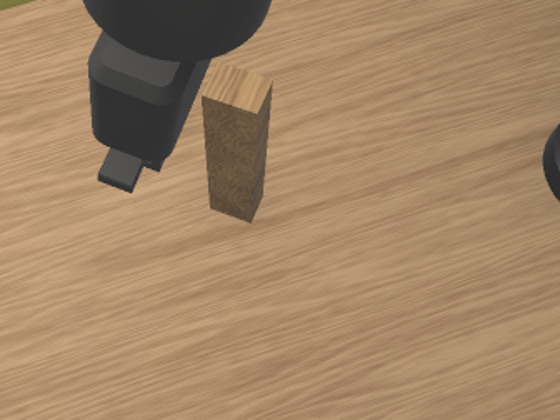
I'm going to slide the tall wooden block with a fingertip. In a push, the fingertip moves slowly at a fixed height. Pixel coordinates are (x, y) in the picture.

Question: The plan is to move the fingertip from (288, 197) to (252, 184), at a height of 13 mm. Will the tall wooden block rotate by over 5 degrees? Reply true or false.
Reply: true
